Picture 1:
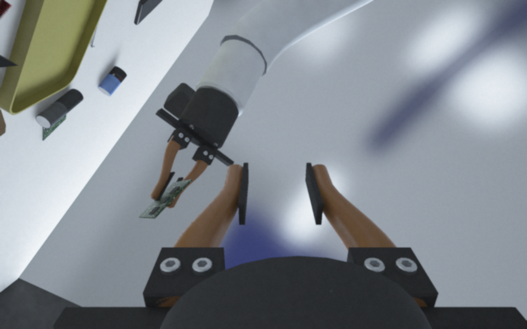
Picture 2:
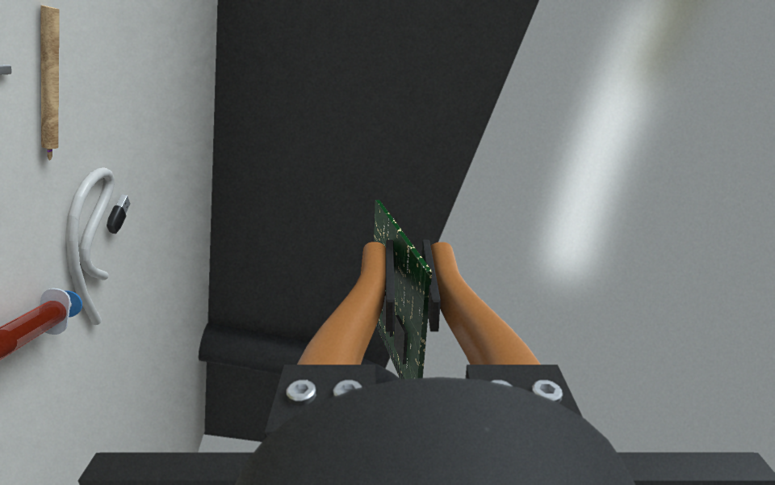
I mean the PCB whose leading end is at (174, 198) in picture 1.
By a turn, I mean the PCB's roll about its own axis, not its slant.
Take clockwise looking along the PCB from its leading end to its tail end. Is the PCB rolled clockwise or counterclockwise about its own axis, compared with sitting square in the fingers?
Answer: clockwise
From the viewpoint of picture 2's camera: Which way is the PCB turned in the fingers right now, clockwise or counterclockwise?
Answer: counterclockwise
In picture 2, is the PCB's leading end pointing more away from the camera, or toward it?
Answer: away
